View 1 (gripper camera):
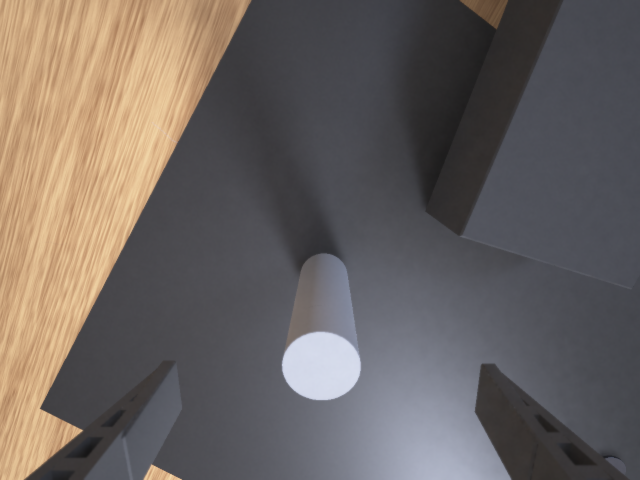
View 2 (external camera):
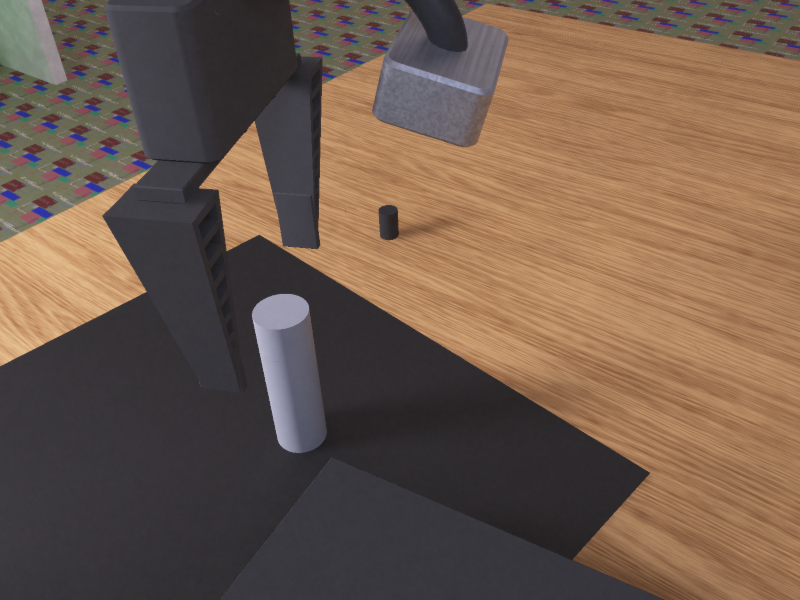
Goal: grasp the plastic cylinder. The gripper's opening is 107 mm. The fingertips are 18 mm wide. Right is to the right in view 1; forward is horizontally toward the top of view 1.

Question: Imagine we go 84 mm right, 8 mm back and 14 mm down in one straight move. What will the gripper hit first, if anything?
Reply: The plastic cylinder
